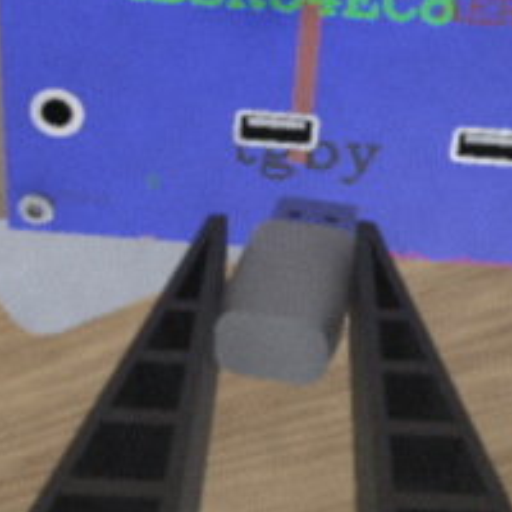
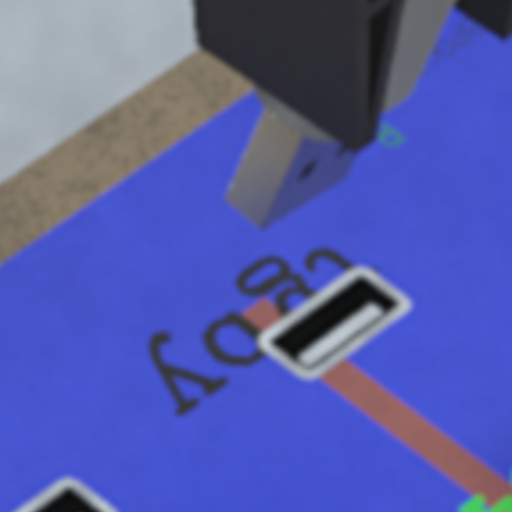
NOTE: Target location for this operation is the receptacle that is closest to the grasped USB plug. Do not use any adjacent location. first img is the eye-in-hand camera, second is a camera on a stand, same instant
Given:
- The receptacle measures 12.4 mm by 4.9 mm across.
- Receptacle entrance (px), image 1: (276, 129)
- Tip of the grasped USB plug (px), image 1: (318, 212)
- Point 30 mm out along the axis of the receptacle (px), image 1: (266, 233)
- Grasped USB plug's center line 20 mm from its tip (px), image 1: (293, 283)
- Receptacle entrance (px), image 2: (334, 323)
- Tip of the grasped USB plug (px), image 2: (285, 190)
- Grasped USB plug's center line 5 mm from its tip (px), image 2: (304, 148)
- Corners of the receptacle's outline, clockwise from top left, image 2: (266, 342), (361, 273), (401, 304), (307, 373)
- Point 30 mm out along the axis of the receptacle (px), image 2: (382, 83)
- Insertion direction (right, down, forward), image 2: [-0.07, 0.61, 0.79]
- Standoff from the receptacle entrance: 20 mm
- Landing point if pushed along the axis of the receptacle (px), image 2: (256, 348)
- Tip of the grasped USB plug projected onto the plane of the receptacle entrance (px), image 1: (318, 146)

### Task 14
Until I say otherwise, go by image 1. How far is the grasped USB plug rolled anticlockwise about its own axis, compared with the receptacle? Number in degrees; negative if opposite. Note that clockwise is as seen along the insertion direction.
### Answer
2.1

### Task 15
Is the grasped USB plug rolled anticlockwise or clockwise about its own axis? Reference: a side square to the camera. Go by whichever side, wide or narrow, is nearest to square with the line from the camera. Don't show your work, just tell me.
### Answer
Anticlockwise

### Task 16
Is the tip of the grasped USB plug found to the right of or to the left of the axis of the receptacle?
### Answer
Right

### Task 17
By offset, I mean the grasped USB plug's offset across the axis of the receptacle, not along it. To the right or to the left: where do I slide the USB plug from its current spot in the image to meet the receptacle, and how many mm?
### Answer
To the left, 7 mm

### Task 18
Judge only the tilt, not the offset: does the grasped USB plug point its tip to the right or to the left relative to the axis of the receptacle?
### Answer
Right

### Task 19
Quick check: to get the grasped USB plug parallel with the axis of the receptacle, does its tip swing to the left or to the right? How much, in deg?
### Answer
9.8° left

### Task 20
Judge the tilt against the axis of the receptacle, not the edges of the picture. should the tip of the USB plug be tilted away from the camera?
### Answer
no

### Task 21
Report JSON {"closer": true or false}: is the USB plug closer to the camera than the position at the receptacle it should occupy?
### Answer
{"closer": false}
